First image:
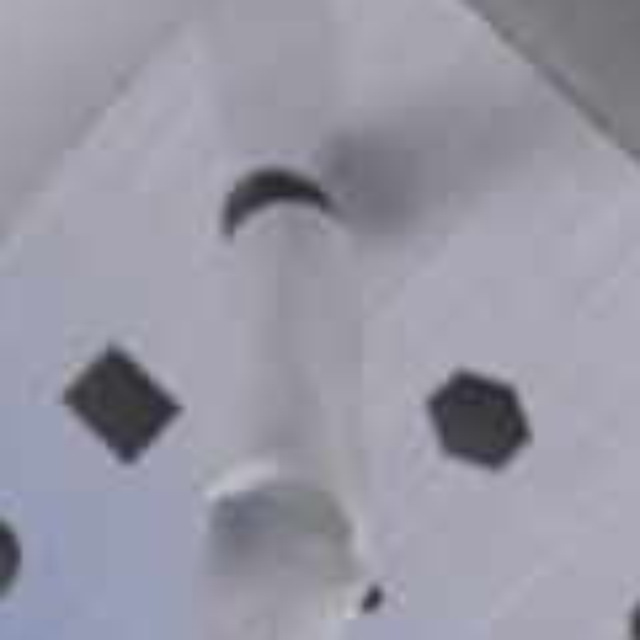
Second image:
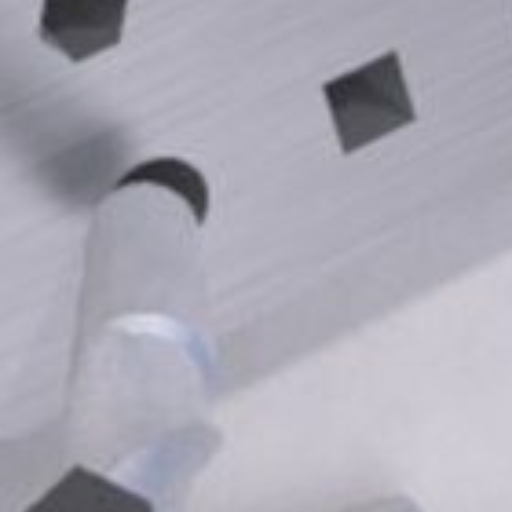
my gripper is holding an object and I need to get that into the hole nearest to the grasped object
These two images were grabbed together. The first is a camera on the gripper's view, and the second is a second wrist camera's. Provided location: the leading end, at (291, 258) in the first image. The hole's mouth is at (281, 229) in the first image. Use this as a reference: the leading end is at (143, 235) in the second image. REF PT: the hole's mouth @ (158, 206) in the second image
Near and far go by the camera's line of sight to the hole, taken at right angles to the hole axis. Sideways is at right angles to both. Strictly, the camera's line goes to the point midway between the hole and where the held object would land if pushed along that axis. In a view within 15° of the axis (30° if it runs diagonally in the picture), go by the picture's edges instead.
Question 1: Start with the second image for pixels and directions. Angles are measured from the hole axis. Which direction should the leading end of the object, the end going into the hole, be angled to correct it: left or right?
left
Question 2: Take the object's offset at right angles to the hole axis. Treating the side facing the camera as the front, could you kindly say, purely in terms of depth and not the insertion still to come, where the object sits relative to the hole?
In front of it
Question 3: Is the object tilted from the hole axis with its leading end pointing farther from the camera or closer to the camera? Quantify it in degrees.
20° farther
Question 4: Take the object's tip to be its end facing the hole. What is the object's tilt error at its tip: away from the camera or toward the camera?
The tip is off by 20° away from the camera.
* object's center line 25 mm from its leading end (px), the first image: (287, 404)
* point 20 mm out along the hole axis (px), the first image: (184, 324)
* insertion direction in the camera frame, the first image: [0.37, -0.25, 0.89]
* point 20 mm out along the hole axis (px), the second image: (227, 293)
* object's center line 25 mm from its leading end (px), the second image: (143, 313)
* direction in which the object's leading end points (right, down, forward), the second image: [0.00, -0.17, 0.99]
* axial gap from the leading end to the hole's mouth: 8 mm
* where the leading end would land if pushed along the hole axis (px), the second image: (119, 202)
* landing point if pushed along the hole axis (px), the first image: (326, 223)
